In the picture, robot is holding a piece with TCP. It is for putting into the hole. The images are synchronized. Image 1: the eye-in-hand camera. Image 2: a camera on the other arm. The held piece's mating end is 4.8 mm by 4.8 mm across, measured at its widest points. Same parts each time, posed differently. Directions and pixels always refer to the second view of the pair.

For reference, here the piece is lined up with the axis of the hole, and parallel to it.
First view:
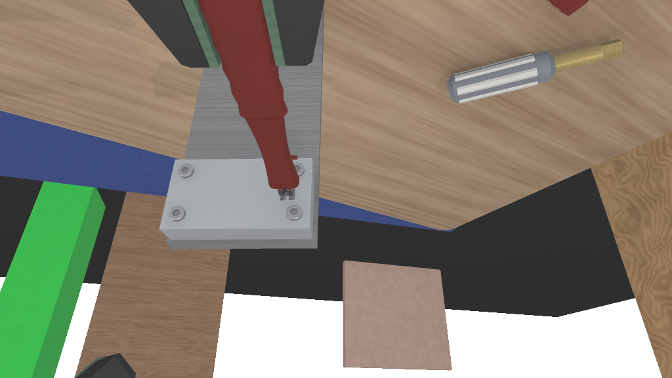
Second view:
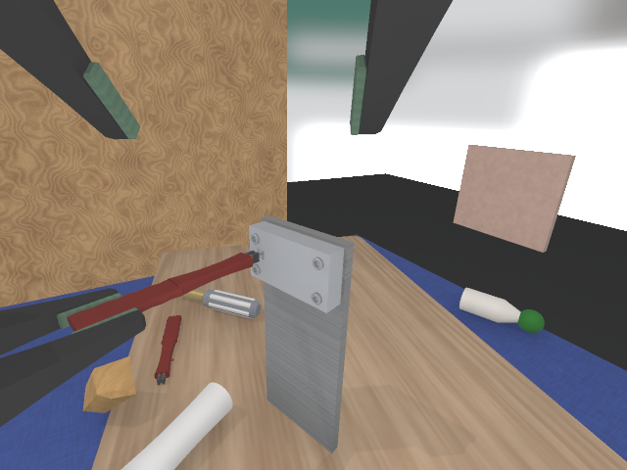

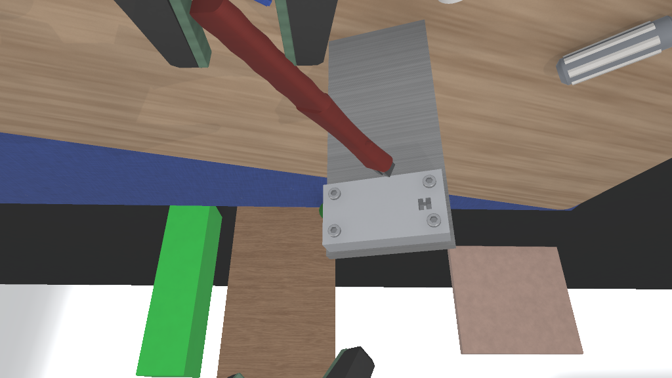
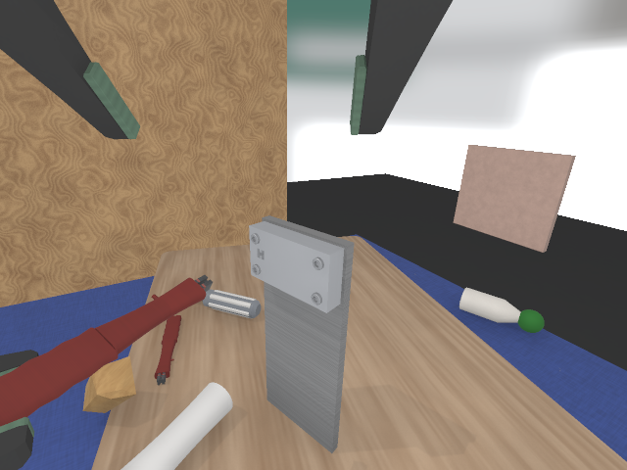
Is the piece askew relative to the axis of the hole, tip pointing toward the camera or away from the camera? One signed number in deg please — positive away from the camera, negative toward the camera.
14
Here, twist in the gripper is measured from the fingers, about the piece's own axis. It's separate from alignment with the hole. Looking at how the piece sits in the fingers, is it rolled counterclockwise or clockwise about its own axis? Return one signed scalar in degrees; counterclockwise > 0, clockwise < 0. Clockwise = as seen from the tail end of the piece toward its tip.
-29
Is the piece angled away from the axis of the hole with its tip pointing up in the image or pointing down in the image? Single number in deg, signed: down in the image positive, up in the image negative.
-7
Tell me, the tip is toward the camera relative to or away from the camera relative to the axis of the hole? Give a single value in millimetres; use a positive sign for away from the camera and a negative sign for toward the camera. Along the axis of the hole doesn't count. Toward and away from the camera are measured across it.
-9
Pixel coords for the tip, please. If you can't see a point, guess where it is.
[207, 282]
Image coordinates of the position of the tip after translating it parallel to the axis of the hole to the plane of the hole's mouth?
[272, 255]

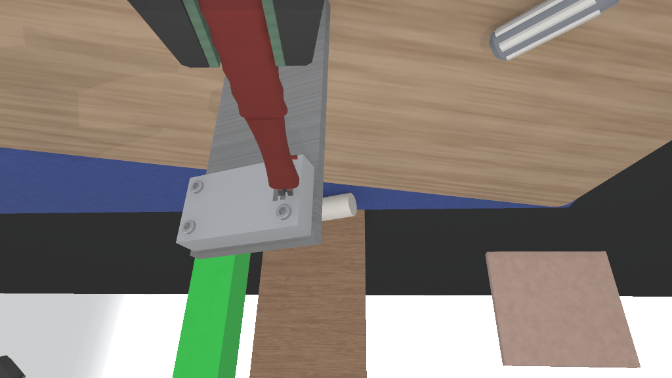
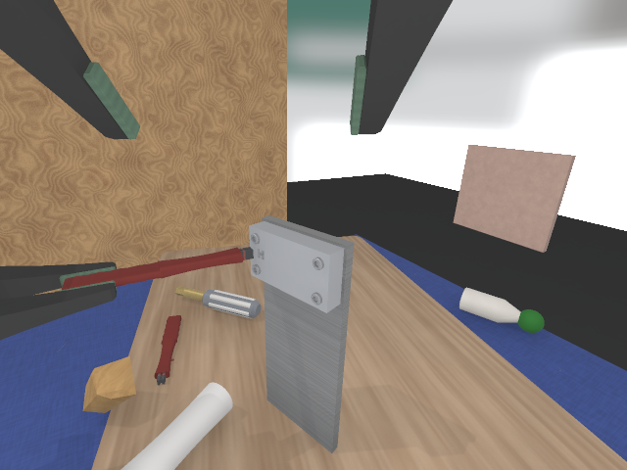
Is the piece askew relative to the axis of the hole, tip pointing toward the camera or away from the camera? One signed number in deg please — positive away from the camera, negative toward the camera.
-18
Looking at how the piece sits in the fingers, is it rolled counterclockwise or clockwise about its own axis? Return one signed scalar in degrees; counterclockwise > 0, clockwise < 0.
0
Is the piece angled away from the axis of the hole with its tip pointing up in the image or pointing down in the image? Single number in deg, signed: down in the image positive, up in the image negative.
10
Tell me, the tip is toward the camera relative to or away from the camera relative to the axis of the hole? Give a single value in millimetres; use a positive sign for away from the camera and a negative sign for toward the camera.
3
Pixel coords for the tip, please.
[251, 252]
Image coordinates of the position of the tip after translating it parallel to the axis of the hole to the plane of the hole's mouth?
[255, 251]
